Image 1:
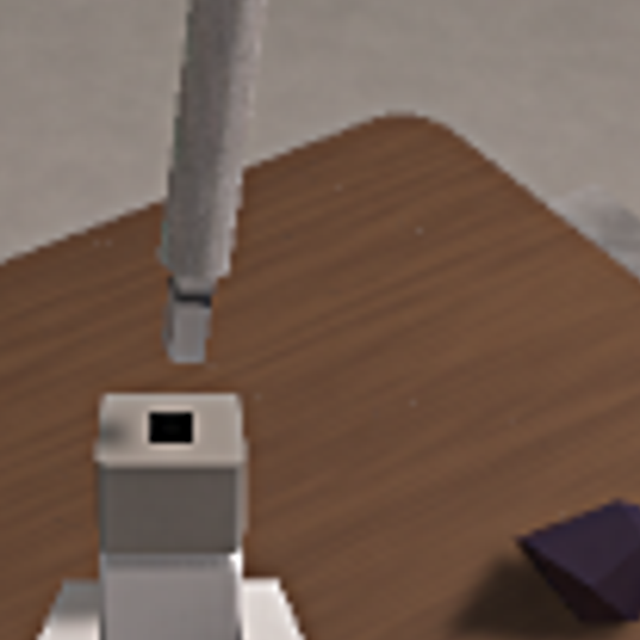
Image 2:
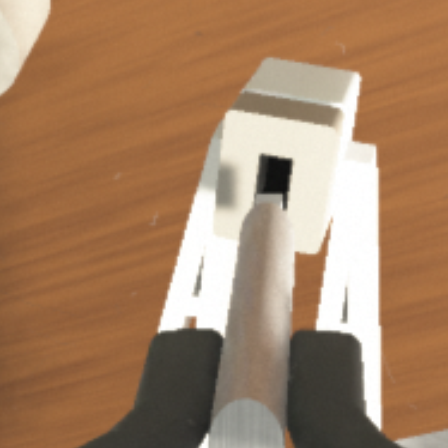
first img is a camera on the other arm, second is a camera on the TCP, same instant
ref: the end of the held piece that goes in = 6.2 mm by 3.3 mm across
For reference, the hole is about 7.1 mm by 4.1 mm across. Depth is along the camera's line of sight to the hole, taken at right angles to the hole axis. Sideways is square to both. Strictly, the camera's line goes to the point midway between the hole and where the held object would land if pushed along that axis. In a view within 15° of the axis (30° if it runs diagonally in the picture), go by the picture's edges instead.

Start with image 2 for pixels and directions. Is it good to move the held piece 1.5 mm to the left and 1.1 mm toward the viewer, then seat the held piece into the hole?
No. Swing the held piece's back end 6 degrees to the left and 3 degrees away from the viewer, pivoting on its tip. Turn it 7 degrees clockwise, as seen from its back end. Then make that move, and guide it straight in.
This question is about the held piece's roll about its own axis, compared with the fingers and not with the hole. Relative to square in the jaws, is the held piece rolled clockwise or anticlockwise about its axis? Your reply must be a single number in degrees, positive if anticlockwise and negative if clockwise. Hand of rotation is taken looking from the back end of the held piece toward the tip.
0
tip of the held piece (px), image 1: (182, 351)
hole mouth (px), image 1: (170, 427)
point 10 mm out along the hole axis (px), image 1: (170, 334)
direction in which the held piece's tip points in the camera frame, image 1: [-0.12, 0.88, 0.46]
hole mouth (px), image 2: (273, 183)
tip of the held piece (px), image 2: (269, 217)
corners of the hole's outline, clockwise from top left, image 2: (260, 154), (292, 160), (285, 211), (254, 206)
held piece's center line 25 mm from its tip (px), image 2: (262, 289)
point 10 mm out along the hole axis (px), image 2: (260, 207)
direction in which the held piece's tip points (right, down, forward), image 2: [-0.01, -0.39, 0.92]
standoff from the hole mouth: 8.8 mm
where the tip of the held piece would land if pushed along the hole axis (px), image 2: (279, 195)
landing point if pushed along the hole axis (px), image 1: (181, 433)
